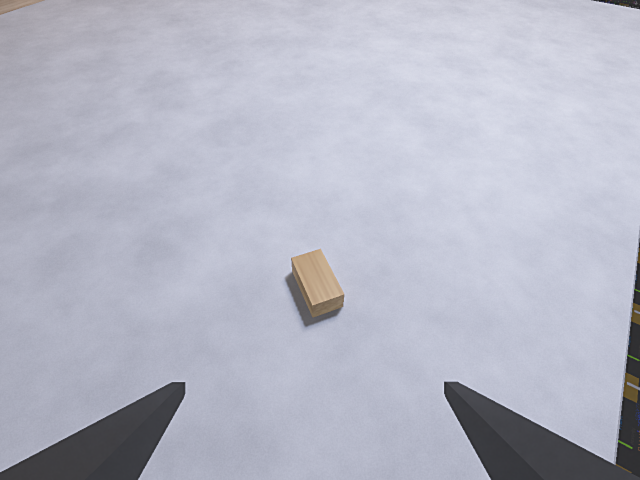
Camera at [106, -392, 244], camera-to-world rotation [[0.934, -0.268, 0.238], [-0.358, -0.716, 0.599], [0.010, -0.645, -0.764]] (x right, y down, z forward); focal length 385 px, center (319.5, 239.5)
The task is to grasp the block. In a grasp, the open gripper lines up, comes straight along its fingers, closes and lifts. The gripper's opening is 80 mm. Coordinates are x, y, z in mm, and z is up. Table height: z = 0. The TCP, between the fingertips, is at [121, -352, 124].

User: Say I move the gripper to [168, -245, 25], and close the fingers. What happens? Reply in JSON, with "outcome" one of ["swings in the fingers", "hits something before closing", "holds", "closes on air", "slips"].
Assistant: {"outcome": "closes on air"}

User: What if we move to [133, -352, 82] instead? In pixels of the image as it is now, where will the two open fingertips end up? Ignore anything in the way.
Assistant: [242, 413] and [442, 413]

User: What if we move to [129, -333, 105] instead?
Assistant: [213, 348] and [421, 348]

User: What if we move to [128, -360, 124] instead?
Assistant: [215, 404] and [480, 403]

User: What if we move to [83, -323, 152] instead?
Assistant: [2, 299] and [292, 299]
